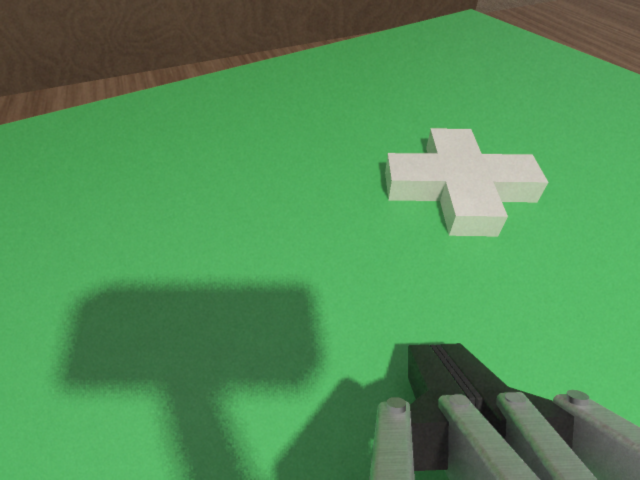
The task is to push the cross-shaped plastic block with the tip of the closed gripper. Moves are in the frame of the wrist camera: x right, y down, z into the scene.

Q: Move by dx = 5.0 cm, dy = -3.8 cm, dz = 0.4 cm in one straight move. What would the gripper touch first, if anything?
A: Nothing
